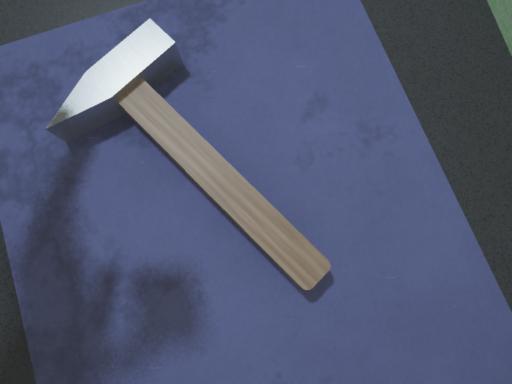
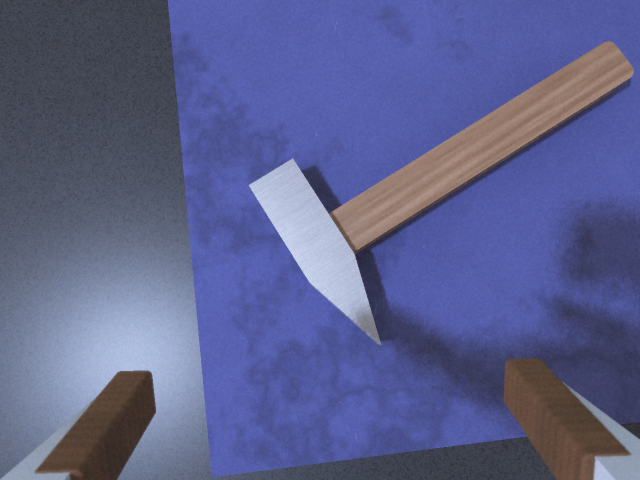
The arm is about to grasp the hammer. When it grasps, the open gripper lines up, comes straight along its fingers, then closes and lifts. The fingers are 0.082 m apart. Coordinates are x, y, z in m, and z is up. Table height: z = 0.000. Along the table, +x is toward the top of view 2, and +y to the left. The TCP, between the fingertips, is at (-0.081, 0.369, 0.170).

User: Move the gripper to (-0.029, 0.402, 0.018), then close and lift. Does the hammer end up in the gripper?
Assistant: No

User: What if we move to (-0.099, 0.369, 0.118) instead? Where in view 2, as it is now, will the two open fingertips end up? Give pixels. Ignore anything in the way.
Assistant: (203, 425) and (453, 417)

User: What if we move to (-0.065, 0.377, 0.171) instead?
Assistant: (126, 322) and (470, 311)
